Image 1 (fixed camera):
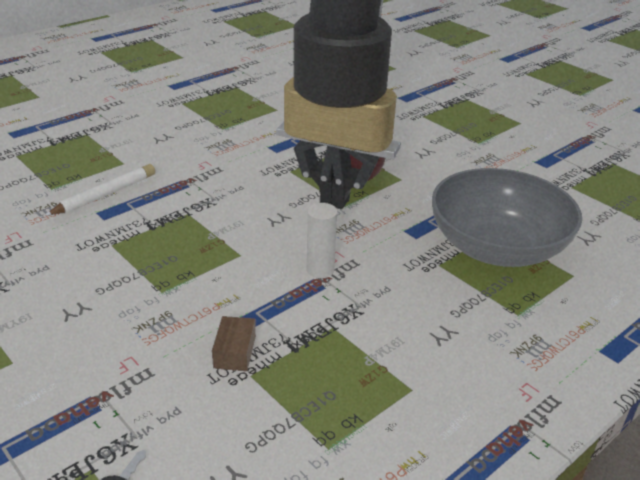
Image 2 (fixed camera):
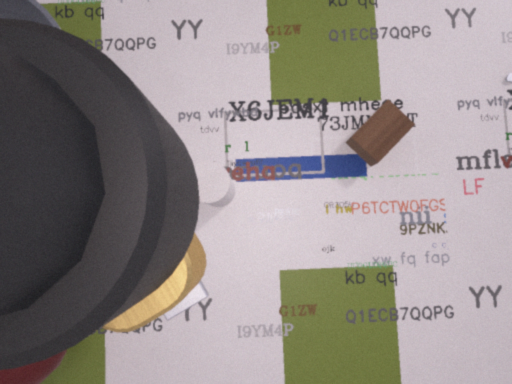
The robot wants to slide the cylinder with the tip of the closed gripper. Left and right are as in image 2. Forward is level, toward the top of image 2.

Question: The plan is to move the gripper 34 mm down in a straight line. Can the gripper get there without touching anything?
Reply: Yes.
